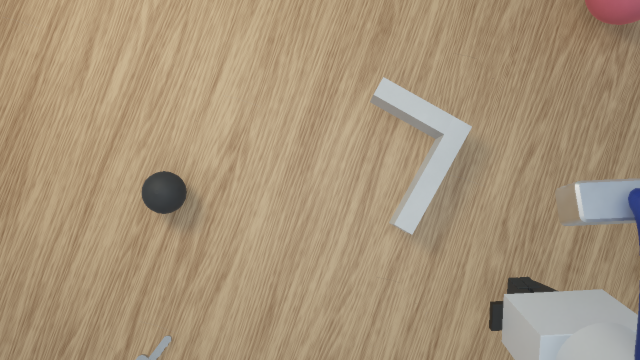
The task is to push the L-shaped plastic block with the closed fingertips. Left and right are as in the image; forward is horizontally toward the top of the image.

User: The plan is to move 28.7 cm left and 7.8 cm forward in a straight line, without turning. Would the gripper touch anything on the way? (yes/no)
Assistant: no
